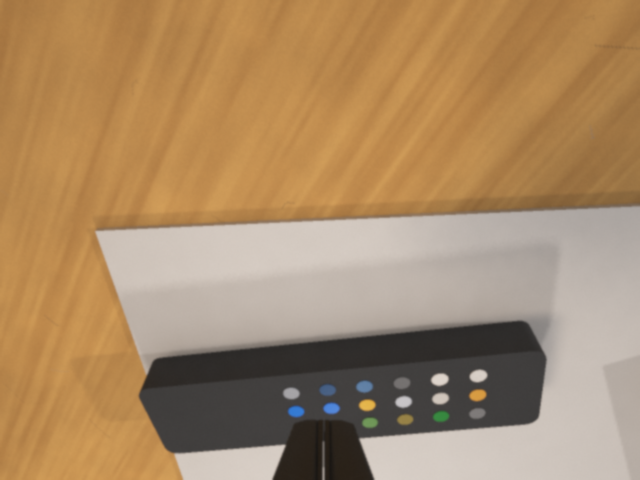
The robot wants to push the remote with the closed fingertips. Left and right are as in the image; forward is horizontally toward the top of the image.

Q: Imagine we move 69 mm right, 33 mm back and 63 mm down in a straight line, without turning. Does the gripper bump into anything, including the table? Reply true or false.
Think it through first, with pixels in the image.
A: Path of the gripper's tip: [323, 423] to [483, 351]
Height above the table: 71 mm to 8 mm
After 84 mm, a finger hits the remote at [468, 356].
Answer: true
